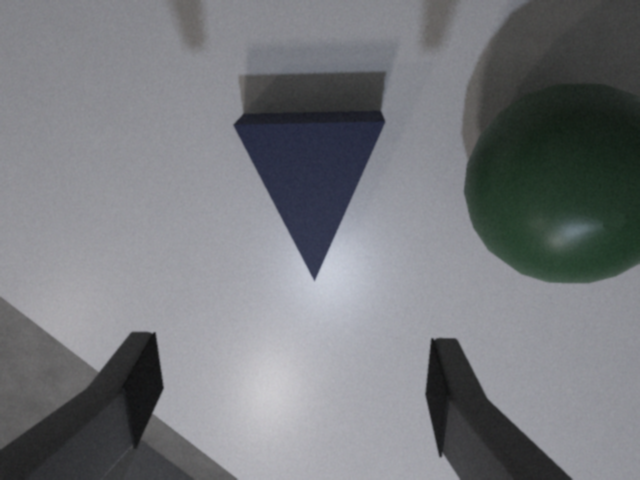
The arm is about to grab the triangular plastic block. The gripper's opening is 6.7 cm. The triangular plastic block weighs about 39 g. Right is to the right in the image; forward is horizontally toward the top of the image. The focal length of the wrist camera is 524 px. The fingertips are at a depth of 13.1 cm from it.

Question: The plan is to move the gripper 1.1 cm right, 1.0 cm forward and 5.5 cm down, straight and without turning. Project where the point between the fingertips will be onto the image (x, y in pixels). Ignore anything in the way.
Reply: [338, 240]

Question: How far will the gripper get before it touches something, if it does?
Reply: All the way
